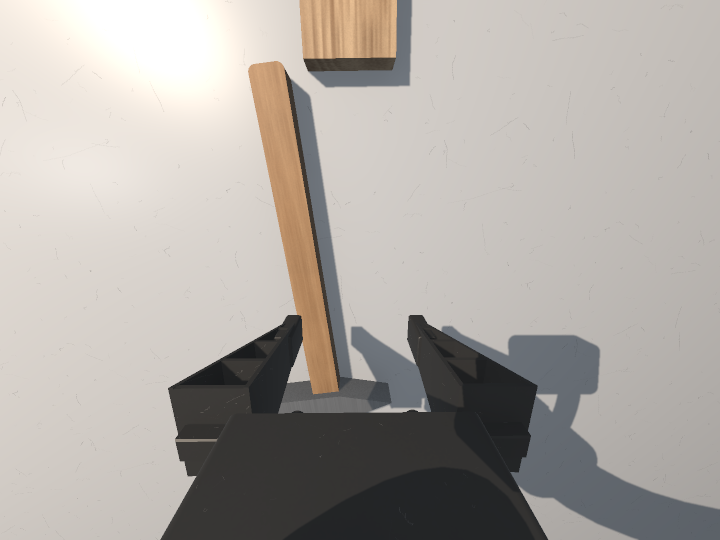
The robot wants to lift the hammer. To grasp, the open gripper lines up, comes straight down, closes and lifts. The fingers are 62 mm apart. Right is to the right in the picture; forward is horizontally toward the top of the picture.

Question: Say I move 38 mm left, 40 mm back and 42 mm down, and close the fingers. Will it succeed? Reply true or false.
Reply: true

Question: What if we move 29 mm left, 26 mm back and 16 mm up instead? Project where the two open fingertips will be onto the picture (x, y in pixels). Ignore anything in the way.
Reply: (247, 383) and (359, 383)
